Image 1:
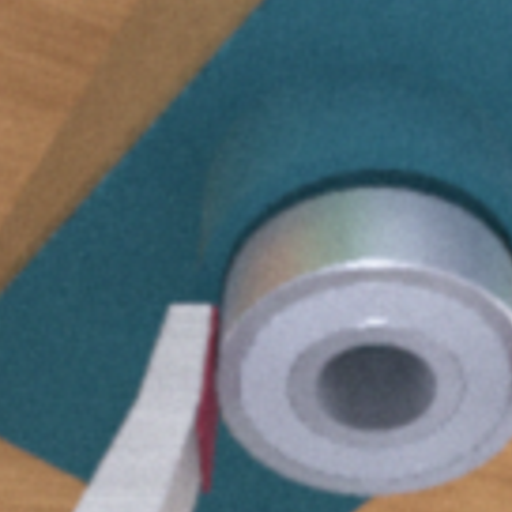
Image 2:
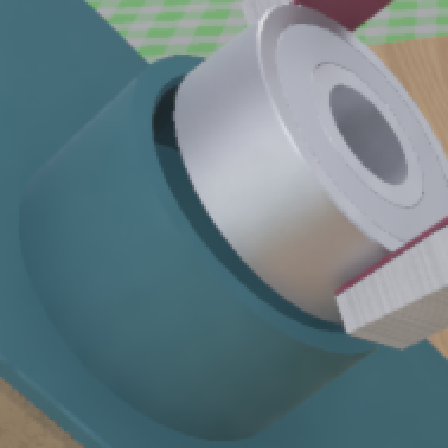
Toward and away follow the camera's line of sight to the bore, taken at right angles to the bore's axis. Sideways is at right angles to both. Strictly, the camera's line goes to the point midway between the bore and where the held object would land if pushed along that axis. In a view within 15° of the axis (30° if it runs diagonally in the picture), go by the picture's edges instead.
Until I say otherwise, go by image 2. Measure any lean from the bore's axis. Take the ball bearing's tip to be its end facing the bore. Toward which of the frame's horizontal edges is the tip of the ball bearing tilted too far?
Toward the top edge
